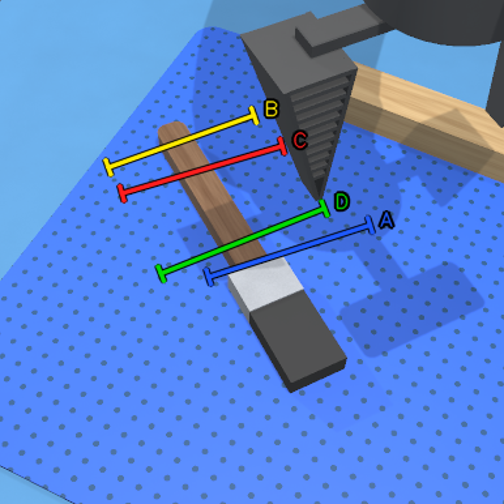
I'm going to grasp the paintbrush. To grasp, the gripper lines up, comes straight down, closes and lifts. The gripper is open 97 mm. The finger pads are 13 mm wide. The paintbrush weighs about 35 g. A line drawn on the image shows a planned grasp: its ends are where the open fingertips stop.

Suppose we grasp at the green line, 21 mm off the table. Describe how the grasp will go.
The fingers miss it, and close on air.
